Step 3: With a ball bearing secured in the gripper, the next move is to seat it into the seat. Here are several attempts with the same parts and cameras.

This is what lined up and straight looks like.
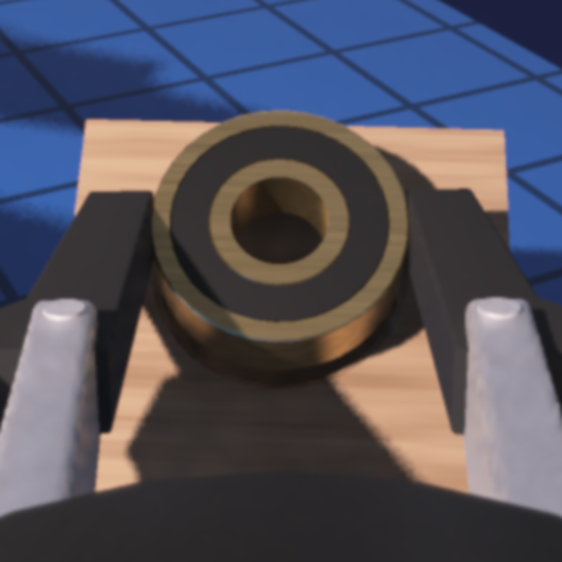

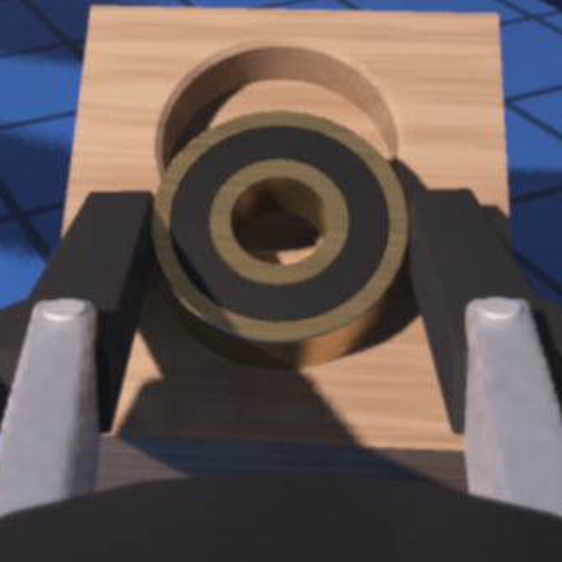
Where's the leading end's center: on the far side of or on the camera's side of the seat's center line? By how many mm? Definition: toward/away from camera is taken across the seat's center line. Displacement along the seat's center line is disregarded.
Camera's side, 20 mm
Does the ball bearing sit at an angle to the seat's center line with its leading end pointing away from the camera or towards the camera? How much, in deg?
0°
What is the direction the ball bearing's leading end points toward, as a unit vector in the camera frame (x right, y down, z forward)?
[0.05, 0.47, 0.88]

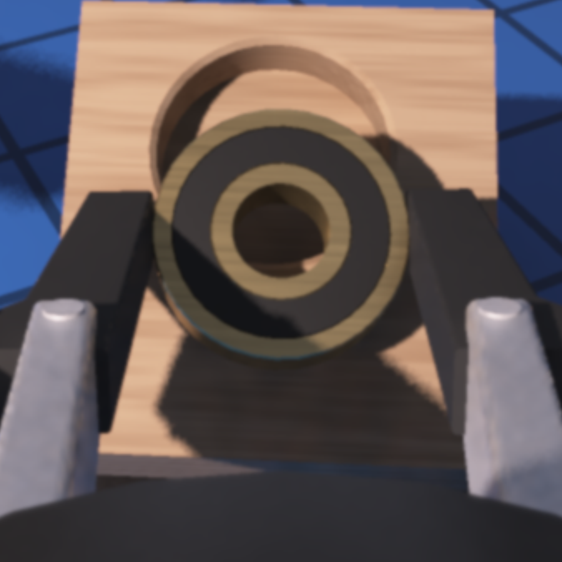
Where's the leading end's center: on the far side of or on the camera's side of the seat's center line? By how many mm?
Camera's side, 18 mm
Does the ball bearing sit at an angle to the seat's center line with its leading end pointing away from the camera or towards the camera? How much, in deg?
Away, 3°
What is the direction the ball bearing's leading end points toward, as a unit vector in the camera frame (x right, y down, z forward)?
[0.01, 0.27, 0.96]

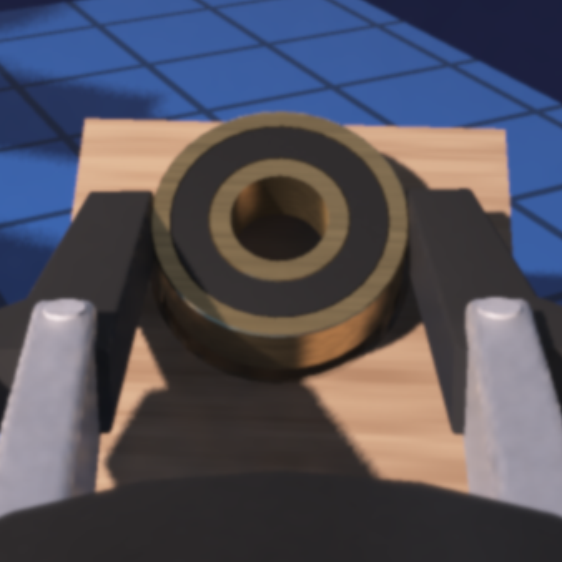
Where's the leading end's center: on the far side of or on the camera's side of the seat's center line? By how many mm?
0 mm
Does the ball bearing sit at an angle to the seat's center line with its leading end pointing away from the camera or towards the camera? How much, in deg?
Away, 1°
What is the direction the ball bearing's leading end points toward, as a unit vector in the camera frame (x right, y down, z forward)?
[0.04, 0.51, 0.86]

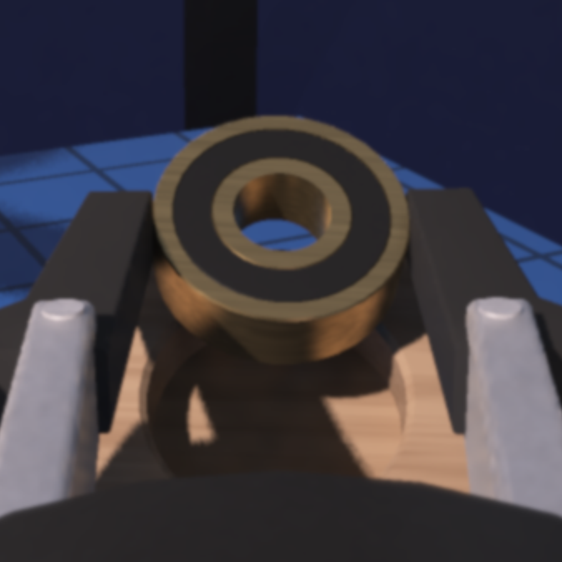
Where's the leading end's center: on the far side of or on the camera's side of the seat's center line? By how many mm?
Far side, 20 mm
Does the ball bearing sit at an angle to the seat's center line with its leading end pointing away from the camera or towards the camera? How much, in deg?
0°
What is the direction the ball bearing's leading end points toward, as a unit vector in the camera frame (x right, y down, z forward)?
[-0.03, 0.62, 0.78]

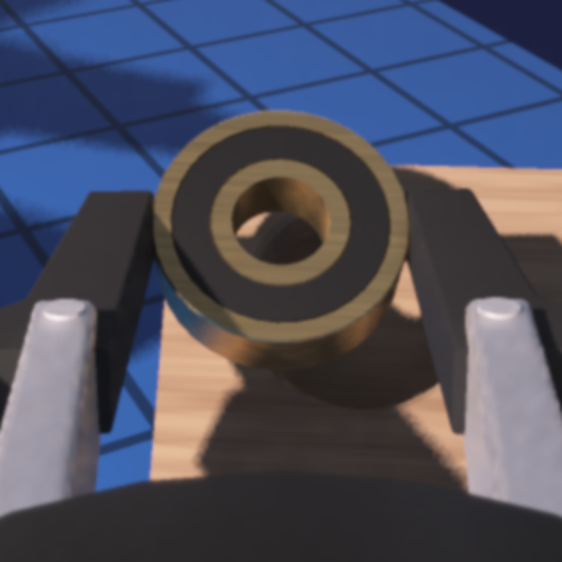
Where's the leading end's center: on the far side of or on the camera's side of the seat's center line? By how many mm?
Camera's side, 3 mm
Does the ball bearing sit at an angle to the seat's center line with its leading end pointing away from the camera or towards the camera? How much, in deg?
0°
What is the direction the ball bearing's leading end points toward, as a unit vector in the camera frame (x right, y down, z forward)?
[0.01, 0.46, 0.89]

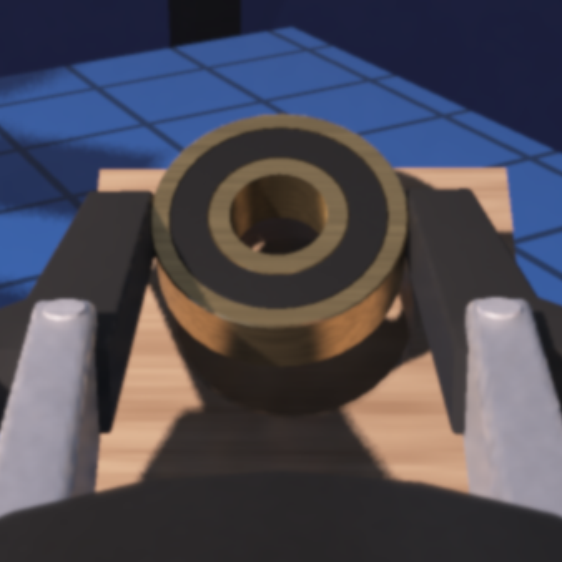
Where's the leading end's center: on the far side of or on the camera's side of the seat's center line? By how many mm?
Far side, 1 mm
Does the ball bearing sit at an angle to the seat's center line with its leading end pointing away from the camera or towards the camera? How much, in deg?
Towards, 1°
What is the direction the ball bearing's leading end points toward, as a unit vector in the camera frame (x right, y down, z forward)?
[0.07, 0.58, 0.81]

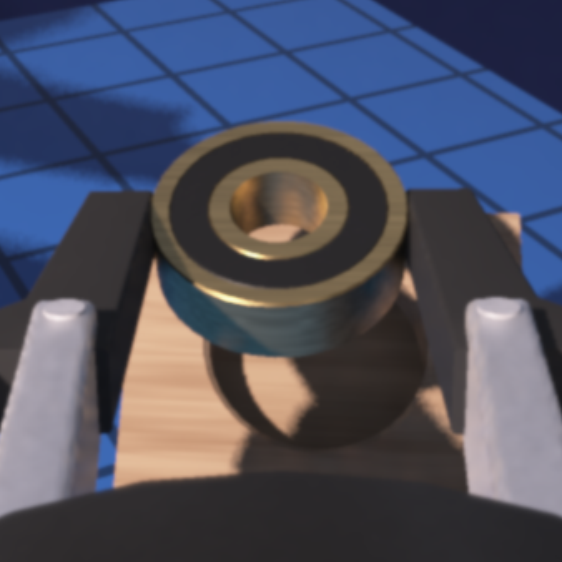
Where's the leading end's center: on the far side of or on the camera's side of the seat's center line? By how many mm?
0 mm
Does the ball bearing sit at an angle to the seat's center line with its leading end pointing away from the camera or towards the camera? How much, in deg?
Towards, 17°
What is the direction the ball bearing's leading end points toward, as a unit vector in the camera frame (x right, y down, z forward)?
[0.06, 0.71, 0.71]
